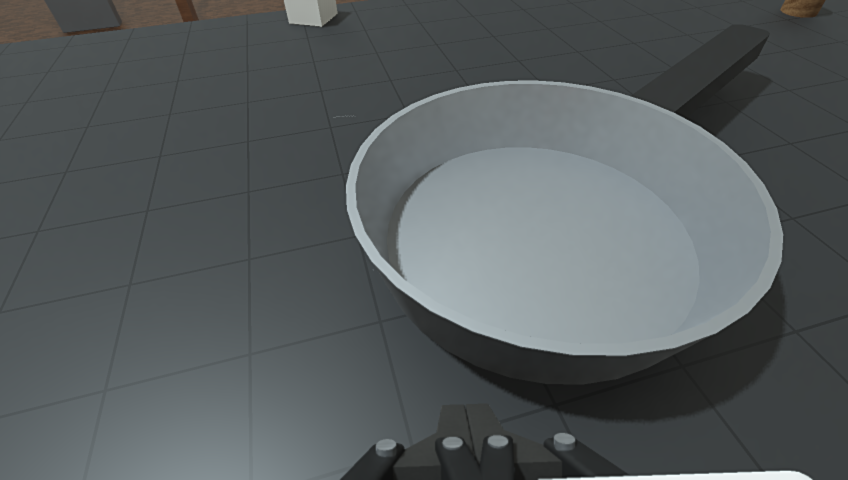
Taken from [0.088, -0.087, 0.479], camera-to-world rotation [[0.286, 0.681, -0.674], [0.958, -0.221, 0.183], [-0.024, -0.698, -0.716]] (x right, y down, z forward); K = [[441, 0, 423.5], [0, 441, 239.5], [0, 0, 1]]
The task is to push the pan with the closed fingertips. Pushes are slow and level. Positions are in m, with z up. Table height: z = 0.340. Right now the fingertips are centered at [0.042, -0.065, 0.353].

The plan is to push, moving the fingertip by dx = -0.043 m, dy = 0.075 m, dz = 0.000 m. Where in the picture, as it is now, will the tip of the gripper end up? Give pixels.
[612, 255]

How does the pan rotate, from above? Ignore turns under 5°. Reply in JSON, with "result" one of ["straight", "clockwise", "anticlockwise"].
{"result": "anticlockwise"}

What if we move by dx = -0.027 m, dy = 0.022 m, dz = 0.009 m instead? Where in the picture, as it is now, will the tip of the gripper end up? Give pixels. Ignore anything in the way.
[503, 309]
